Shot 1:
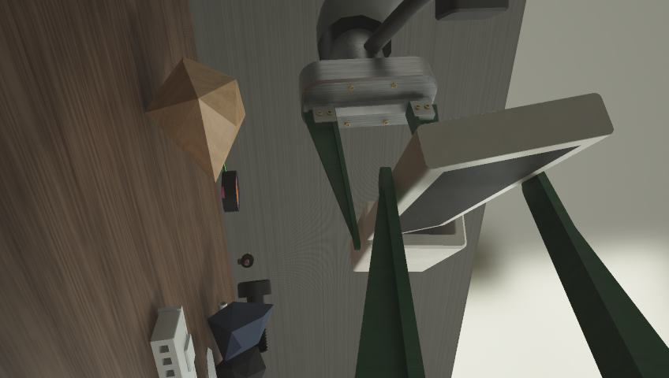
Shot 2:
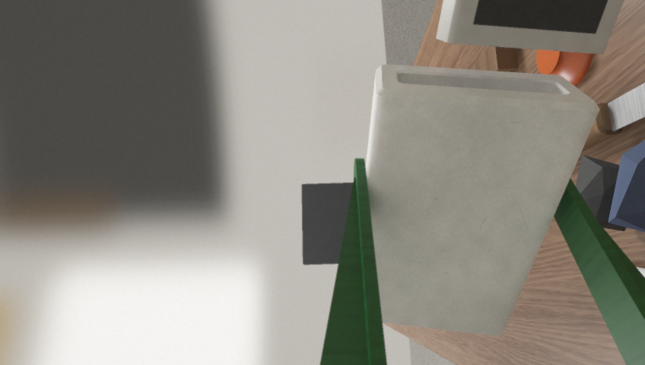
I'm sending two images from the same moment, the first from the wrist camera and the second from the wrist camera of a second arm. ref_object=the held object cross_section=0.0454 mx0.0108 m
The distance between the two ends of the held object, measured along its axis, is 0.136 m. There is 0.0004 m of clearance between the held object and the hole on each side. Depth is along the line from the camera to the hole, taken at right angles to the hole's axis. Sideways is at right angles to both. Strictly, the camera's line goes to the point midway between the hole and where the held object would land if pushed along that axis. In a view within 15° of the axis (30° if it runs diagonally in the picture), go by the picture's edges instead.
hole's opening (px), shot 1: [415, 224]
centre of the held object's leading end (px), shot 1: [404, 223]
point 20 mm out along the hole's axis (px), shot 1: [424, 214]
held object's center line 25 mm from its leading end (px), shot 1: [413, 215]
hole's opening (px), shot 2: [478, 81]
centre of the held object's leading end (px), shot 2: [518, 46]
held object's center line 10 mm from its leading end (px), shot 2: [529, 7]
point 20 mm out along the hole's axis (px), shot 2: [496, 7]
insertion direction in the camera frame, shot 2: [-0.03, 0.84, 0.53]
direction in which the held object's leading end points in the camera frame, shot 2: [-0.08, 0.89, 0.45]
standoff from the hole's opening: 10 mm
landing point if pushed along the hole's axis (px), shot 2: [508, 81]
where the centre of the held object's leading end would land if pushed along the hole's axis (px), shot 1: [400, 227]

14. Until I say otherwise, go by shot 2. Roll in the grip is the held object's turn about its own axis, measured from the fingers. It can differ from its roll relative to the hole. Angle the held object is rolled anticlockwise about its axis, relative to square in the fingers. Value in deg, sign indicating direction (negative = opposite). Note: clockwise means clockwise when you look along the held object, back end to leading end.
12

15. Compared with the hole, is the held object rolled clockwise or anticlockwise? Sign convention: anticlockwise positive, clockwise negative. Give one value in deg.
12

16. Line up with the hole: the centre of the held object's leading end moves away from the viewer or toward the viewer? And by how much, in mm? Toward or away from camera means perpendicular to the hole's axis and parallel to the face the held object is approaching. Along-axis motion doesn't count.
5 mm toward

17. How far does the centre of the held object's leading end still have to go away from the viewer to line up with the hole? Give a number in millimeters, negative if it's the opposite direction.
-5

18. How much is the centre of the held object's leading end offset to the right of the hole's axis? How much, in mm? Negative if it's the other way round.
8

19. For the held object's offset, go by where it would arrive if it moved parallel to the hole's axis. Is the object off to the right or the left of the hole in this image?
The right

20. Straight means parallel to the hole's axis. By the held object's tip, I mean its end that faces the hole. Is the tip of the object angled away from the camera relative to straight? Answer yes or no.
no

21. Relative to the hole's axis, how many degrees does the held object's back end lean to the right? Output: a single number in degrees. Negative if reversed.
0

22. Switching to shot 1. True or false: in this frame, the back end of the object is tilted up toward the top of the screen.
False
